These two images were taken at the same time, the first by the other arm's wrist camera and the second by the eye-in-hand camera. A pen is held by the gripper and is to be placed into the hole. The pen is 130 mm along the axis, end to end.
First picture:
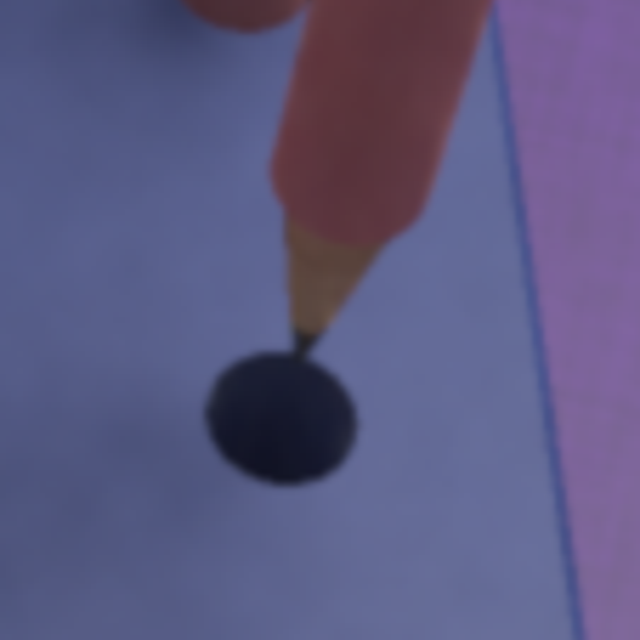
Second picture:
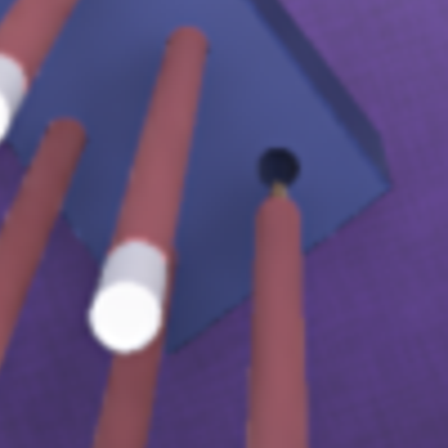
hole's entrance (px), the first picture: (281, 418)
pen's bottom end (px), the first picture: (299, 355)
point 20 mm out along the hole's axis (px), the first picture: (339, 213)
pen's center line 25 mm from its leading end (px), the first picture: (379, 74)
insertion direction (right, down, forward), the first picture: [-0.03, 0.57, 0.82]
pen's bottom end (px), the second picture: (278, 181)
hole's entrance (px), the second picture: (278, 168)
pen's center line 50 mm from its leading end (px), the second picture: (277, 313)
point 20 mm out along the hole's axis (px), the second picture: (277, 211)
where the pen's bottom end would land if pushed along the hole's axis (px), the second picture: (278, 168)
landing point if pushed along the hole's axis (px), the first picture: (281, 418)
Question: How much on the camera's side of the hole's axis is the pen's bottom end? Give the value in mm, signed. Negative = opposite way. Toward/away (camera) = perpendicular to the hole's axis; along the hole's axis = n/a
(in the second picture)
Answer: 0.0
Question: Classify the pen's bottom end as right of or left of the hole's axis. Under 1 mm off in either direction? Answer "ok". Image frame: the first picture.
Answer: ok
